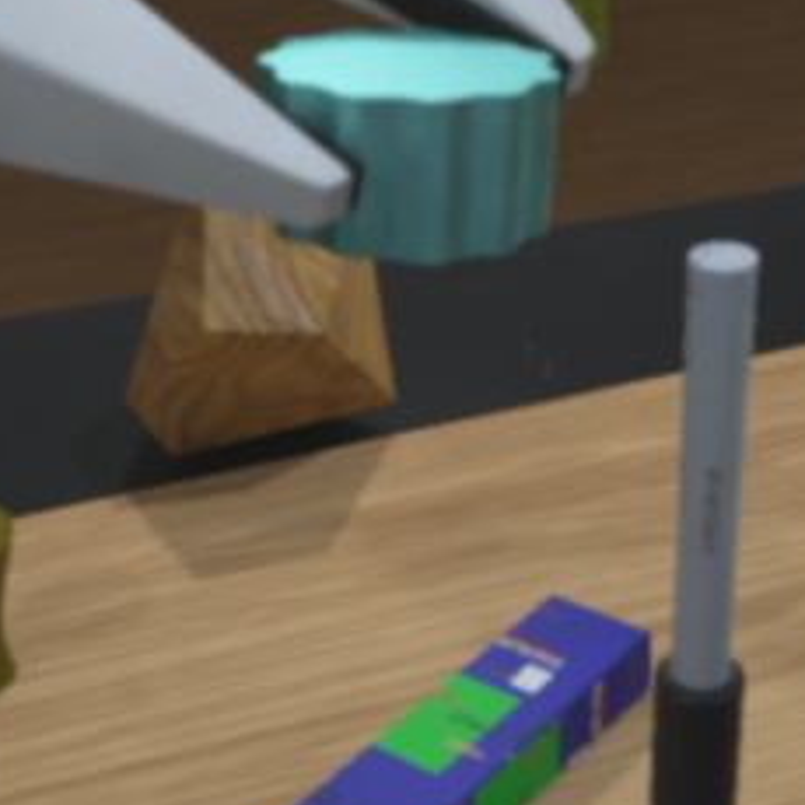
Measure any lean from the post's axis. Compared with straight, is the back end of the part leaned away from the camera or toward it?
Away from the camera
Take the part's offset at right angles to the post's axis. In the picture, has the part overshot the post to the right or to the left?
It has overshot to the left.
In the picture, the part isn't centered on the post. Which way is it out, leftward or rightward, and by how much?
Leftward, 31.7 mm
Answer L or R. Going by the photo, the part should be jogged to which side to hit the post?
R
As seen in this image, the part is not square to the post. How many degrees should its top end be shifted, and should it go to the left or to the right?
4 degrees, to the left
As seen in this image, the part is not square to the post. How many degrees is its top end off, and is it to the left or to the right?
4 degrees, to the right
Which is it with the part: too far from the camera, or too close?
Too close to the camera, 6.3 mm.
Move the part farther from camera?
Yes
